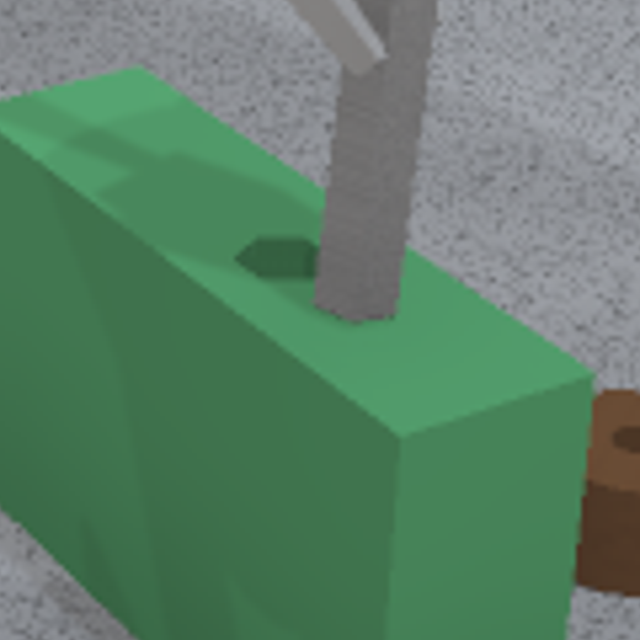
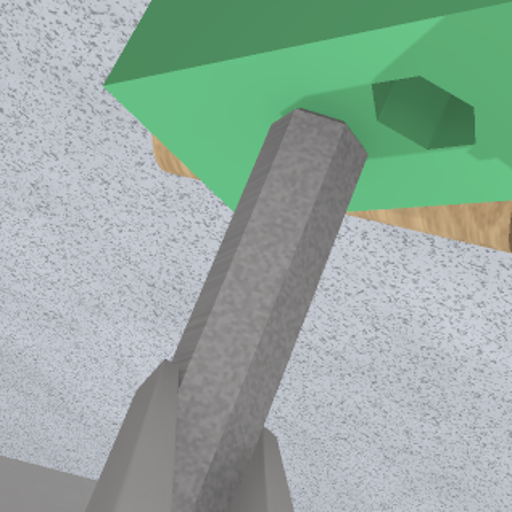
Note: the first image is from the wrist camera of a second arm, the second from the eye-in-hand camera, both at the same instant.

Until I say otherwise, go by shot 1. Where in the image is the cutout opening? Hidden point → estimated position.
[284, 259]
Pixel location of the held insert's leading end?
[355, 304]
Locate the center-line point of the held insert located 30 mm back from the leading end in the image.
[385, 67]
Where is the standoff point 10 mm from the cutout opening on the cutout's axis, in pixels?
[287, 185]
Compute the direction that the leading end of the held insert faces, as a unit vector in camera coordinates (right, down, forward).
[-0.05, 0.89, 0.45]
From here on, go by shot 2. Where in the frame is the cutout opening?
[423, 114]
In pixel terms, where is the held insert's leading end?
[321, 133]
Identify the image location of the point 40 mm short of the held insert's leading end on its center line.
[186, 469]
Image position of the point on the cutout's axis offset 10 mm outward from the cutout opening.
[389, 193]
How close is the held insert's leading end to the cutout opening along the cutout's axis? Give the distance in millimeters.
0.5 mm
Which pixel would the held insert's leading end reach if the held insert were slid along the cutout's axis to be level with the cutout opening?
[323, 130]
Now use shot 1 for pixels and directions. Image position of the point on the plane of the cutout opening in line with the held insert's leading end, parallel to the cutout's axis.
[355, 307]
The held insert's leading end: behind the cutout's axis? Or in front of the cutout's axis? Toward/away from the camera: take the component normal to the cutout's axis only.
in front
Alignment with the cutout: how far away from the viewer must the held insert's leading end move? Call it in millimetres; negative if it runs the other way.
11.1
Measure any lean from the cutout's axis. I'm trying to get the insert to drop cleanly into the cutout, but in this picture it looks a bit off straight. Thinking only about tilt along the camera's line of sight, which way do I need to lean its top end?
Toward the camera
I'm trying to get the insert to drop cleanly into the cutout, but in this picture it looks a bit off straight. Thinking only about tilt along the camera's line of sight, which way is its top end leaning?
Away from the camera
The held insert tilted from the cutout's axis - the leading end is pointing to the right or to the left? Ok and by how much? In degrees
left, 3°
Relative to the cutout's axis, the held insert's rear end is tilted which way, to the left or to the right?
right
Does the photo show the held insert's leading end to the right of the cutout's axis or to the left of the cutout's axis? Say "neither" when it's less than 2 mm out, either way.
right
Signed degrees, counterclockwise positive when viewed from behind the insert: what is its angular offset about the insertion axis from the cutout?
+20
